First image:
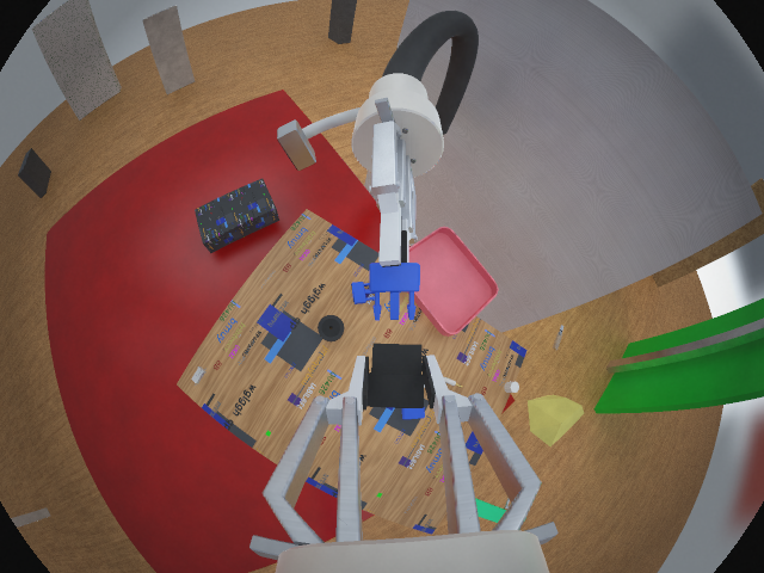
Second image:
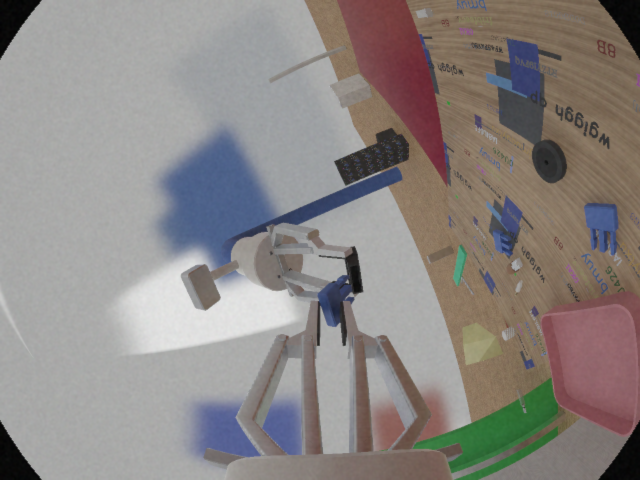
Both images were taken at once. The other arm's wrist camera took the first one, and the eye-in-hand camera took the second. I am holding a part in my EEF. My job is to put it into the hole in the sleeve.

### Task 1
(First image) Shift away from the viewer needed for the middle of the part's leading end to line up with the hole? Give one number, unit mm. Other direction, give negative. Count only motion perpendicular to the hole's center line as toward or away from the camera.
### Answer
8.1
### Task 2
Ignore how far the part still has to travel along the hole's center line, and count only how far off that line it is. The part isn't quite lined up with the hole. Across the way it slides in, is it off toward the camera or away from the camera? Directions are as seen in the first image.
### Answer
toward
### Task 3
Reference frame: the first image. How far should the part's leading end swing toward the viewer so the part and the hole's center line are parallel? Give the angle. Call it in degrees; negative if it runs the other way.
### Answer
33.7
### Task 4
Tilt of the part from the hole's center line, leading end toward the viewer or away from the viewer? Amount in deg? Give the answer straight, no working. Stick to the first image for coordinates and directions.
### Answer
away, 33.7°
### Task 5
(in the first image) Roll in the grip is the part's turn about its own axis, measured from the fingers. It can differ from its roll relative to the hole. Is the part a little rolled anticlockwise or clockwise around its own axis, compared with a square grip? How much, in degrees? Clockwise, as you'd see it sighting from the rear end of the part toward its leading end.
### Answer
anticlockwise, 20.6°
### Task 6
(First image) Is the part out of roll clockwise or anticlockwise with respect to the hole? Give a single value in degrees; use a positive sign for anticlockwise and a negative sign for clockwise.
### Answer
5.4
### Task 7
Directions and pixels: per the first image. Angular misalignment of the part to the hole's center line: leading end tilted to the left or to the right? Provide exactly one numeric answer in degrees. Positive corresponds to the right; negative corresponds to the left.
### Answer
1.1
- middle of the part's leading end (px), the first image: (394, 318)
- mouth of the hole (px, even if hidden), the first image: (397, 345)
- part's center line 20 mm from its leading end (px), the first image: (394, 287)
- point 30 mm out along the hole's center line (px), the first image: (398, 302)
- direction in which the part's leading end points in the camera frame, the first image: [0.00, 0.98, 0.17]
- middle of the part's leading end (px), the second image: (348, 287)
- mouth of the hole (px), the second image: (356, 279)
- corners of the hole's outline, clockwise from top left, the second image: (350, 266), (357, 265), (361, 291), (354, 292)
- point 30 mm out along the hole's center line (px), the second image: (361, 297)
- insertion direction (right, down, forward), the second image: [0.01, -0.32, 0.95]
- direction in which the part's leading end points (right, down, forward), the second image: [0.55, -0.36, 0.75]
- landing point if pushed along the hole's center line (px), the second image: (346, 278)
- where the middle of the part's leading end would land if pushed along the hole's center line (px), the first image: (393, 342)
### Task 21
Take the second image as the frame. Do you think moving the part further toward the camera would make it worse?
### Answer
Yes
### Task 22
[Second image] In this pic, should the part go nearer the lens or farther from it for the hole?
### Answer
Farther
